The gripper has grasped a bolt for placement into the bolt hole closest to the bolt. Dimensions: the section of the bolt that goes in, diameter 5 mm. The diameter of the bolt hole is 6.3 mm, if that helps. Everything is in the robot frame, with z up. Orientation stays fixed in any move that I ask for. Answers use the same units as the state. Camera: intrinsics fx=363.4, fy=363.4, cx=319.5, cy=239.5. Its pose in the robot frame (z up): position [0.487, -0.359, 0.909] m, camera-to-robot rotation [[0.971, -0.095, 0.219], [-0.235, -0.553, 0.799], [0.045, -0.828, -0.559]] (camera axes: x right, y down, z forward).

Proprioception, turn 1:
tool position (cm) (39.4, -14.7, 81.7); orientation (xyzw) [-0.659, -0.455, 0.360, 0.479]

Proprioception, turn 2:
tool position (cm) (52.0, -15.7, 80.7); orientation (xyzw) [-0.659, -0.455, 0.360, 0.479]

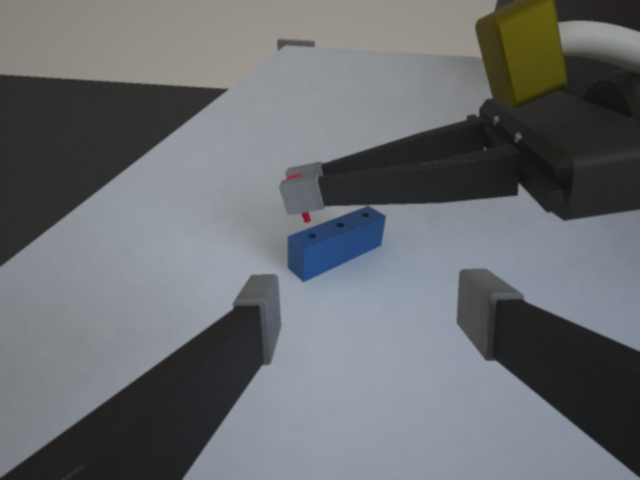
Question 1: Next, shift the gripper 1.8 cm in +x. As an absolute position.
(53.8, -15.7, 80.7)
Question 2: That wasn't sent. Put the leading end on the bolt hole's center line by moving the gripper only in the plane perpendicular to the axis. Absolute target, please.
(52.3, -15.8, 80.7)
